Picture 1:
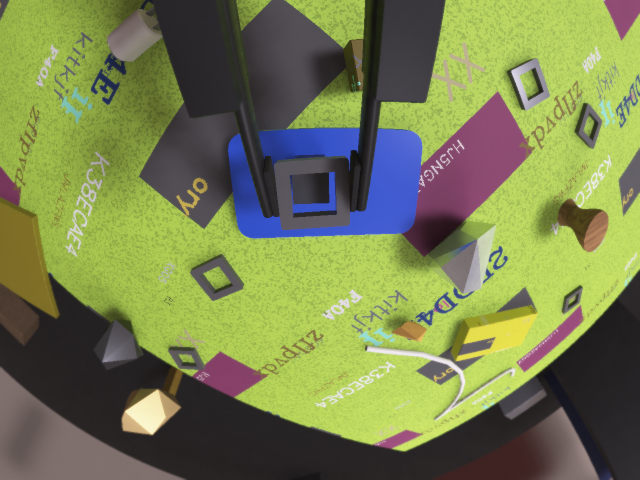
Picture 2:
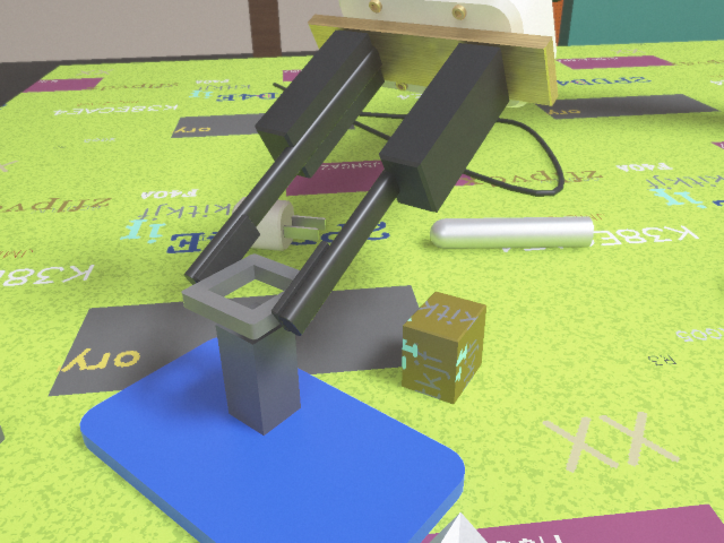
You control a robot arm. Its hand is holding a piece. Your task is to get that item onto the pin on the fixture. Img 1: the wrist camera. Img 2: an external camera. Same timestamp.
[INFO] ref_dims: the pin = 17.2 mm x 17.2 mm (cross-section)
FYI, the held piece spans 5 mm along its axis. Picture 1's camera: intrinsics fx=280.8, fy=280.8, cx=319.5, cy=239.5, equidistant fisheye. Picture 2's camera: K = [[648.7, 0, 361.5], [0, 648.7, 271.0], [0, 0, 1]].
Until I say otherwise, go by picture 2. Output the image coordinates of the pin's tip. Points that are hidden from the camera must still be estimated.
[254, 322]
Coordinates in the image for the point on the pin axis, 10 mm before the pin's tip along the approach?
[251, 294]
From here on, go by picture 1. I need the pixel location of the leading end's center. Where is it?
[313, 191]
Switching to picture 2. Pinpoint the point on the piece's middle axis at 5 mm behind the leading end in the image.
[253, 286]
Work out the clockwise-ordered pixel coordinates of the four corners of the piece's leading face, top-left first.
[182, 307], [255, 267], [325, 294], [254, 341]
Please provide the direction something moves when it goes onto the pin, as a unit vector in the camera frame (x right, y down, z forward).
[0.02, 0.87, 0.49]
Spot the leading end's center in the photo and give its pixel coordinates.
[254, 301]
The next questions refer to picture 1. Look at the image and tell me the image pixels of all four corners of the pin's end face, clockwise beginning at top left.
[291, 169], [329, 168], [329, 203], [293, 204]
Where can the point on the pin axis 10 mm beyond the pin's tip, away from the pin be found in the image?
[311, 193]
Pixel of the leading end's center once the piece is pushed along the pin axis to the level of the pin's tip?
[312, 186]
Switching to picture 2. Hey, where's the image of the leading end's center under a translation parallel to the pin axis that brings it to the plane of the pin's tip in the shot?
[257, 323]
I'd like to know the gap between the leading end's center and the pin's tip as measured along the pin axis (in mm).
8.1 mm
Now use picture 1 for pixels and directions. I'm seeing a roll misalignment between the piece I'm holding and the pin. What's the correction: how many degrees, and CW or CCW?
2° CW
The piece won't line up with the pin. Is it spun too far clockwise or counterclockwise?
It's spun 2° too far counterclockwise.
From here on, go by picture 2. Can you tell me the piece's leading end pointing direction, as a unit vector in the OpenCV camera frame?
[0.02, 0.87, 0.48]
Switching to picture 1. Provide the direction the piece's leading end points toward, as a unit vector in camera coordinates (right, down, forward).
[-0.04, -0.47, 0.88]
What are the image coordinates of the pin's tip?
[310, 186]
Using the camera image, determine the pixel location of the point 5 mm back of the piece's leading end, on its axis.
[313, 195]
